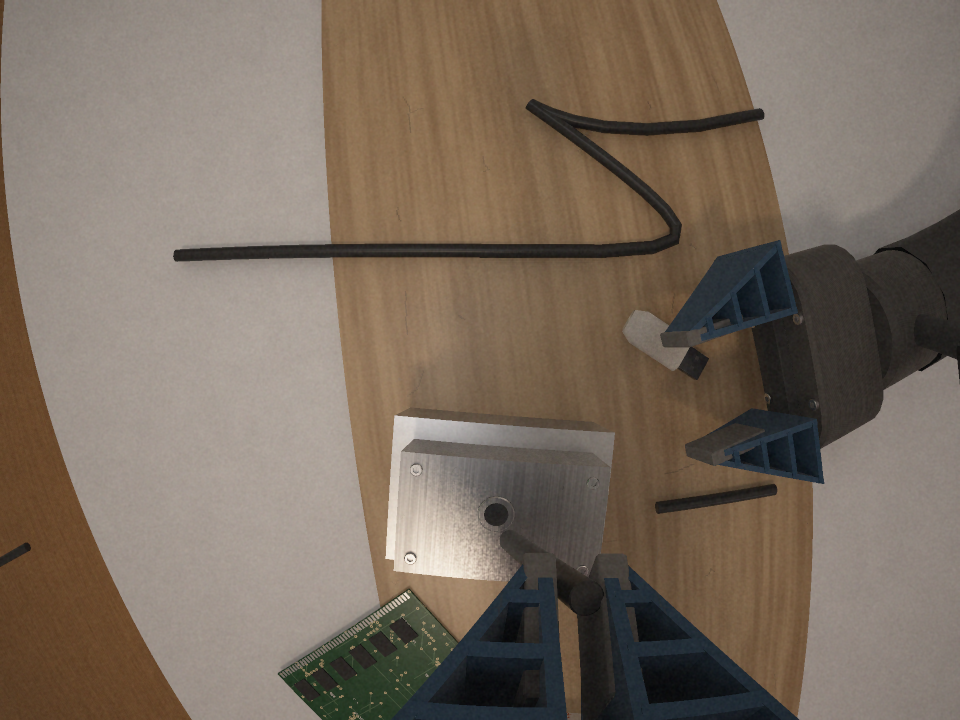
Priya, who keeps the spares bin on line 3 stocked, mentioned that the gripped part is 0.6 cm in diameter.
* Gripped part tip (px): [509, 540]
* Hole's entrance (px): [496, 514]
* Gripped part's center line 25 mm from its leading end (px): [530, 556]
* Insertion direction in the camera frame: [0.03, 0.03, 1.00]
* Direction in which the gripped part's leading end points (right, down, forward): [-0.12, 0.20, 0.97]
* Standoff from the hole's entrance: 27 mm
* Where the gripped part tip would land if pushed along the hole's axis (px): [506, 514]
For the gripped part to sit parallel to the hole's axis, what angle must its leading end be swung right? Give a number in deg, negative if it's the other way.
9
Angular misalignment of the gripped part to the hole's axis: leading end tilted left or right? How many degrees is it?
9° left
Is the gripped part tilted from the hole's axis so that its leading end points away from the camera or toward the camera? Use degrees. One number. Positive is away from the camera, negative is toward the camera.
9
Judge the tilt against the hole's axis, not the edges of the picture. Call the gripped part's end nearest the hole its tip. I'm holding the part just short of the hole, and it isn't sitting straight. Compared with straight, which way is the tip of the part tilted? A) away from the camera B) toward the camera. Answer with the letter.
A
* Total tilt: 13°
